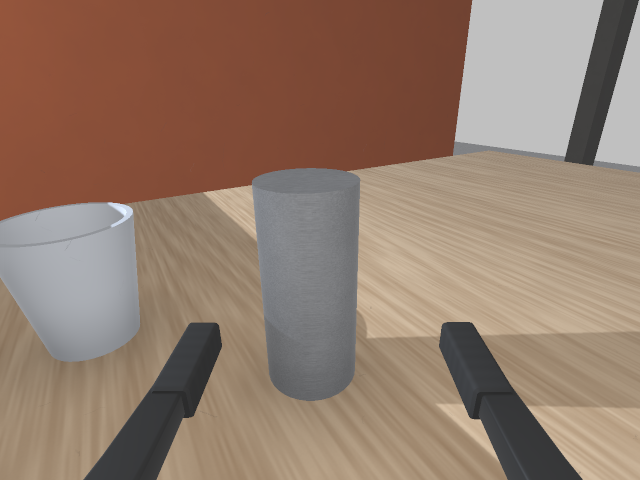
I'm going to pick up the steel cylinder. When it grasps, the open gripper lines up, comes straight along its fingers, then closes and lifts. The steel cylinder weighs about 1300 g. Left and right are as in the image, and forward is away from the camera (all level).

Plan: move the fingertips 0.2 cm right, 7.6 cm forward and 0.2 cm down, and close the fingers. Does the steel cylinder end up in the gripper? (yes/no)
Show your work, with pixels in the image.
Open fingertips: (271, 226) and (389, 225)
Their height above the table: 8.4 cm
Way in: a finger hits the steel cylinder at (266, 228).
Answer: no

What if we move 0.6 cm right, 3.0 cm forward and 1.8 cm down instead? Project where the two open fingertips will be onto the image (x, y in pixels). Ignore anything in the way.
(267, 323) and (422, 323)

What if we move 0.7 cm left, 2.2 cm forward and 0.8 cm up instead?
(211, 263) and (392, 262)

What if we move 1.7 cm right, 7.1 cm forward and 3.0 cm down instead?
(306, 288) and (421, 288)
